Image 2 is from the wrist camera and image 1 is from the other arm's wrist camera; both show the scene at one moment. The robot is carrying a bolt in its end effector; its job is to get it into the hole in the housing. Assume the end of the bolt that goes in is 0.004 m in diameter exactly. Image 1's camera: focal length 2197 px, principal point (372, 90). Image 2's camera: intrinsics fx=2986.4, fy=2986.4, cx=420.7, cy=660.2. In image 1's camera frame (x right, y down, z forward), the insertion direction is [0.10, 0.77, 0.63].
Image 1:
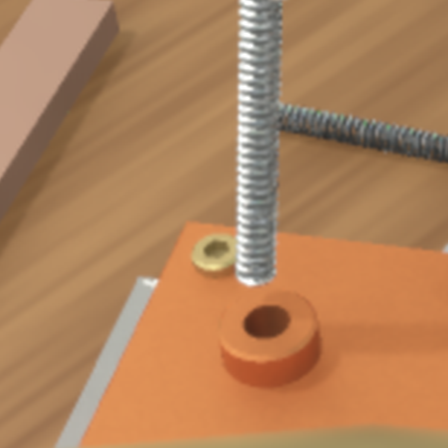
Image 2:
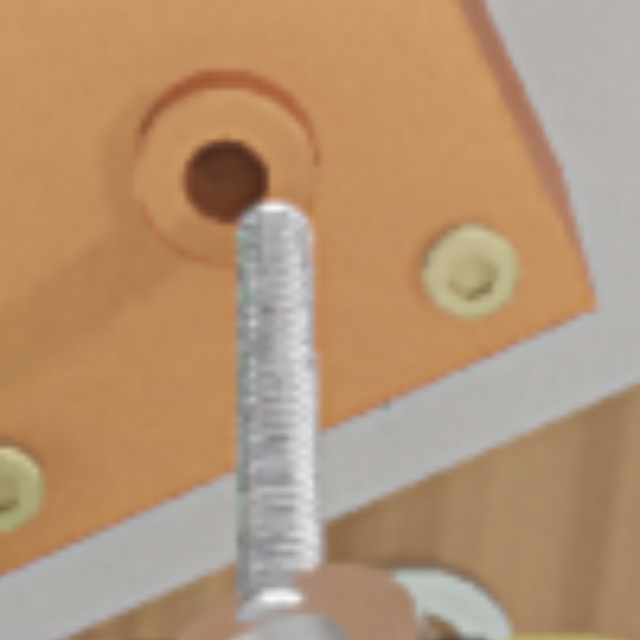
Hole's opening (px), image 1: (266, 321)
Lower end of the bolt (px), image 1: (255, 276)
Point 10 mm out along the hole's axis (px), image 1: (253, 246)
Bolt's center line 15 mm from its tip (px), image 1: (258, 142)
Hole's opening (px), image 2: (226, 181)
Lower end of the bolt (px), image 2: (273, 233)
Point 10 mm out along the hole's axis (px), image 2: (222, 242)
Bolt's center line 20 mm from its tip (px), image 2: (277, 457)
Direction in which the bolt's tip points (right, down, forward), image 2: [-0.05, -0.64, 0.77]
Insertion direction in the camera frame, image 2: [-0.04, -0.45, 0.89]
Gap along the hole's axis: 3.3 mm
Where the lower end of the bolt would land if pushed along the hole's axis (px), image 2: (274, 213)
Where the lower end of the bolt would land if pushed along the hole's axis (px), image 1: (260, 300)

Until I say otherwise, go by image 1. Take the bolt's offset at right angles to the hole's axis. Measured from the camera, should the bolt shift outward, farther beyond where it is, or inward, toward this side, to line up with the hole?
Inward

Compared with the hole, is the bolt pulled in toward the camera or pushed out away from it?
Pushed out

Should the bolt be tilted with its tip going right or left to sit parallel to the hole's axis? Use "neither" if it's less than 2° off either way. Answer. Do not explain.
Right

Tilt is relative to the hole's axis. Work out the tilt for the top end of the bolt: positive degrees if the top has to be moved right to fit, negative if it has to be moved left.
-9°

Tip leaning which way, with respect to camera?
Toward the camera.

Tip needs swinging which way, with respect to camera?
Away from the camera.
